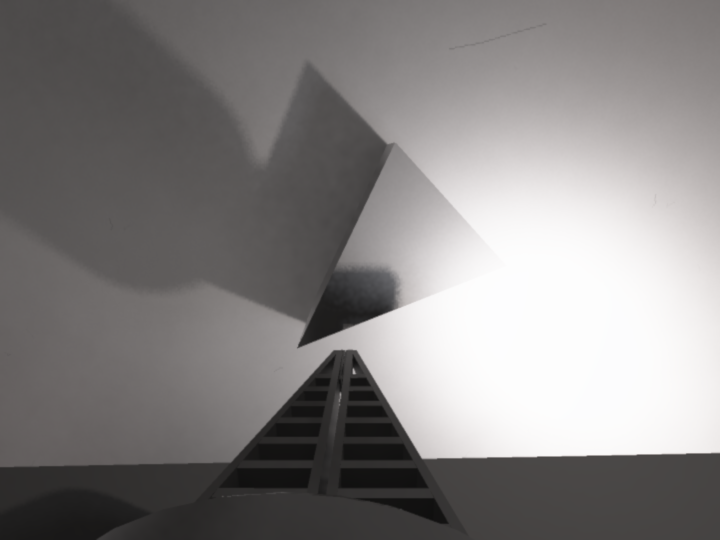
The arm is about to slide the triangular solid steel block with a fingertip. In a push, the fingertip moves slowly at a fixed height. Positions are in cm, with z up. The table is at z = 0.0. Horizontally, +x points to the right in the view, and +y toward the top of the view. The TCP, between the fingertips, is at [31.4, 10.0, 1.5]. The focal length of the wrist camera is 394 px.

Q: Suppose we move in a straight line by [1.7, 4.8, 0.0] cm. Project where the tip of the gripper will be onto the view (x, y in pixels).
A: [393, 227]

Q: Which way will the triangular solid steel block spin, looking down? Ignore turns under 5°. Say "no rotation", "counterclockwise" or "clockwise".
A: clockwise
